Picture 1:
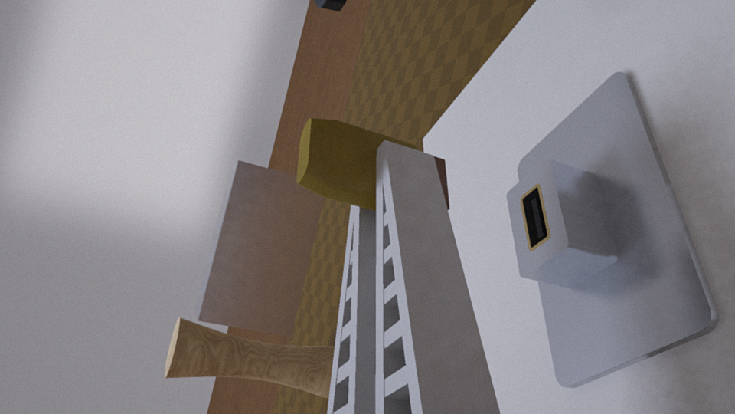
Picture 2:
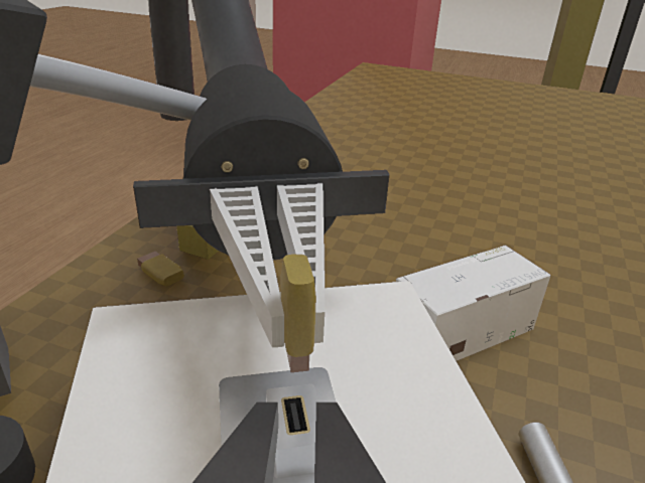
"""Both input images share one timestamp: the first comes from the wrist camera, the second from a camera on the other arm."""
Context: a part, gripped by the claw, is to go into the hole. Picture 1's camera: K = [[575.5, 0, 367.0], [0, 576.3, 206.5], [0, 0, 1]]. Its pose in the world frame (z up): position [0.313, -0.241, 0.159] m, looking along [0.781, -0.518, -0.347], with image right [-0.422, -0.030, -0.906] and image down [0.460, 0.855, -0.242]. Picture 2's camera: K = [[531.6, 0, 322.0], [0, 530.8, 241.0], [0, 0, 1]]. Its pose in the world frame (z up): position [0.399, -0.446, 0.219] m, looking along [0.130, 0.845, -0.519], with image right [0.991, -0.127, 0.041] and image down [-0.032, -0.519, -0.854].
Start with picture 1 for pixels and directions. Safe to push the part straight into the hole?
Yes. It's lined up and straight, so guide it straight in.
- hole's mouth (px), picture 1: (534,216)
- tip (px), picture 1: (441,190)
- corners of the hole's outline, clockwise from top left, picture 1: (522,199), (537,186), (548,236), (531,248)
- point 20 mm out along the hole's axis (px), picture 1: (468,197)
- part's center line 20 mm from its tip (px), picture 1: (365,168)
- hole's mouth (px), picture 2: (295,414)
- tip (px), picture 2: (296,356)
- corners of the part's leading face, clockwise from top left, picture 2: (284,342), (301,340), (309,371), (290,373)
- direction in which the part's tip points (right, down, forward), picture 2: [-0.04, 0.85, 0.52]
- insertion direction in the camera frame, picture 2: [-0.04, 0.85, 0.52]
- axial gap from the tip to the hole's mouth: 0.0278 m
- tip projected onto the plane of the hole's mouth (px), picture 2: (295,414)
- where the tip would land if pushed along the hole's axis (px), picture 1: (534,217)
